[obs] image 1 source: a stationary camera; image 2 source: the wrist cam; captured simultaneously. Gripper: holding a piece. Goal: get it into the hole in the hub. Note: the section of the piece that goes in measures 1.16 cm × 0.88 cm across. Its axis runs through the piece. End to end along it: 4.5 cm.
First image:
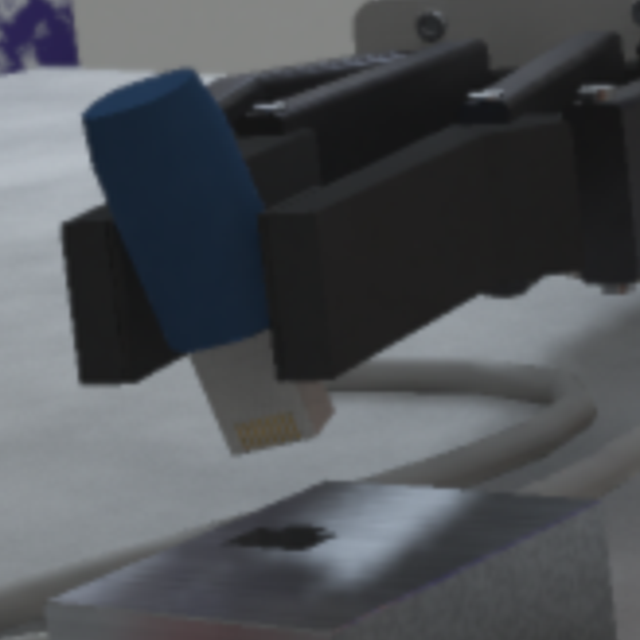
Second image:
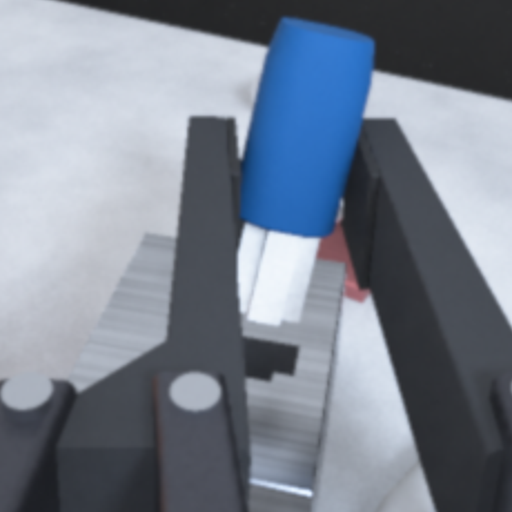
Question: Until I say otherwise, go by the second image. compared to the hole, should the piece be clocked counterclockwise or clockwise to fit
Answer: clockwise
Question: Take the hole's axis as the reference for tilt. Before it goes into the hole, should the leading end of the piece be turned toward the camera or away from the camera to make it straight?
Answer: away
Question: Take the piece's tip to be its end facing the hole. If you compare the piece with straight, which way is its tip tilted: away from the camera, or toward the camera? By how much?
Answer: Toward the camera, 13 degrees
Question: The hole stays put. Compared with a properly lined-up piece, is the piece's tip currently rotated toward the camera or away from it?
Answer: The tip is rotated 13° toward the camera.
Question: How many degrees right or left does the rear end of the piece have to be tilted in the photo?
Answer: 10° left.
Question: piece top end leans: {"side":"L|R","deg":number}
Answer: {"side":"R","deg":10}
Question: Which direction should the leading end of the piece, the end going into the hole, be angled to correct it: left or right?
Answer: right
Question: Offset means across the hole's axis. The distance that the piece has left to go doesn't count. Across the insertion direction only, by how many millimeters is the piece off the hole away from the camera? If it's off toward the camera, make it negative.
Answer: -3.0 mm
